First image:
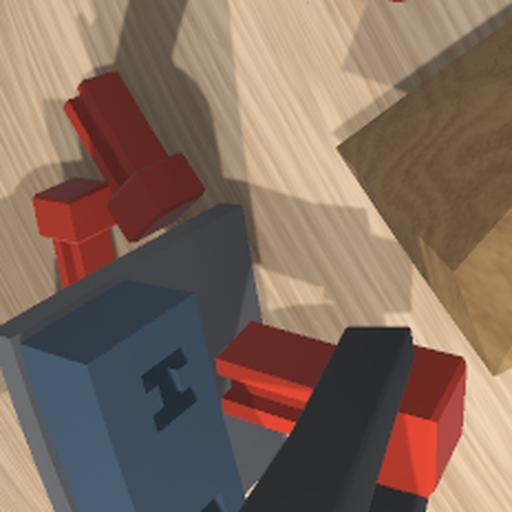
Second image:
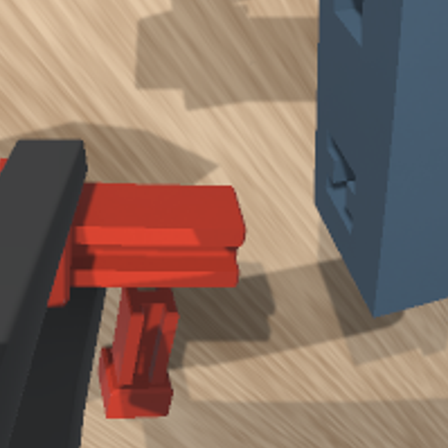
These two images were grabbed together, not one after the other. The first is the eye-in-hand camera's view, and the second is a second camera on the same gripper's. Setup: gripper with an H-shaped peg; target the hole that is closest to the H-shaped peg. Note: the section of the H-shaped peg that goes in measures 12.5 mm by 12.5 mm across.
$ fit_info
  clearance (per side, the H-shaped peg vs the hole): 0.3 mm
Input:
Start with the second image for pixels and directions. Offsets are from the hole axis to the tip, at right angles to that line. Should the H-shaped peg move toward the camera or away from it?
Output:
toward
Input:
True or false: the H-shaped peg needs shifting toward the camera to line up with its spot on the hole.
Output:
True
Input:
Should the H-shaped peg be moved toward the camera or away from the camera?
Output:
toward the camera
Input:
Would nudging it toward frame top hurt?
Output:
No
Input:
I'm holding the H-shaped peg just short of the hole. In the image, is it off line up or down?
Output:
down
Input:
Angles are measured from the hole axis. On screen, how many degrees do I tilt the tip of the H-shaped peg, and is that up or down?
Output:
11°, up
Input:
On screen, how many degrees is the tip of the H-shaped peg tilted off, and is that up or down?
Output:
11°, down
